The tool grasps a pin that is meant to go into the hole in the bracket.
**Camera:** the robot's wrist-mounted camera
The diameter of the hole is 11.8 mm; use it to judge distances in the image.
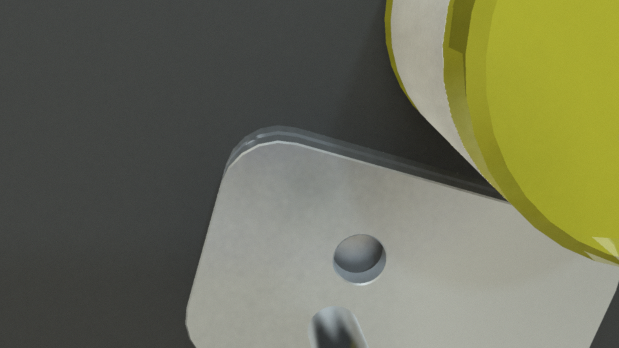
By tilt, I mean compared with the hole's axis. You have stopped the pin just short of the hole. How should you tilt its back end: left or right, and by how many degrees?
Left, 5°

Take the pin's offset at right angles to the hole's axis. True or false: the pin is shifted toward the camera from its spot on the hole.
True

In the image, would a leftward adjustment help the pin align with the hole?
No

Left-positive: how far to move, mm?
-8.1 mm
